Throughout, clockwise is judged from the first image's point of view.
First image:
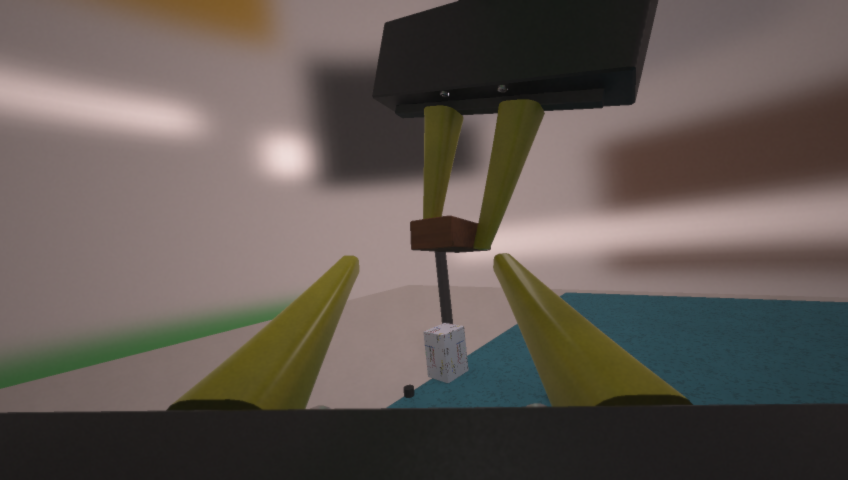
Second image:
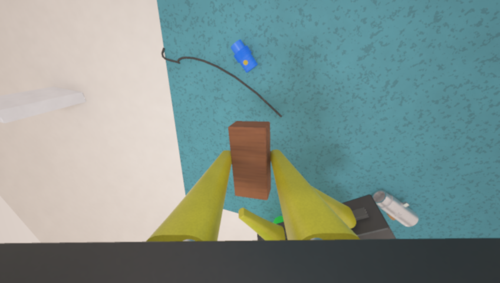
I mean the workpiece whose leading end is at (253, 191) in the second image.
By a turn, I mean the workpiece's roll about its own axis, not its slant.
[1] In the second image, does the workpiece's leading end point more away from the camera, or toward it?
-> away
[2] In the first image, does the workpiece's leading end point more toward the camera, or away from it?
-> toward
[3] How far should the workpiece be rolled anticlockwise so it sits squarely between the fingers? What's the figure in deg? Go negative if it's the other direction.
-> -16
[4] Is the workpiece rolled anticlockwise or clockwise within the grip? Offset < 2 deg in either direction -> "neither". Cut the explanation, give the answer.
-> anticlockwise
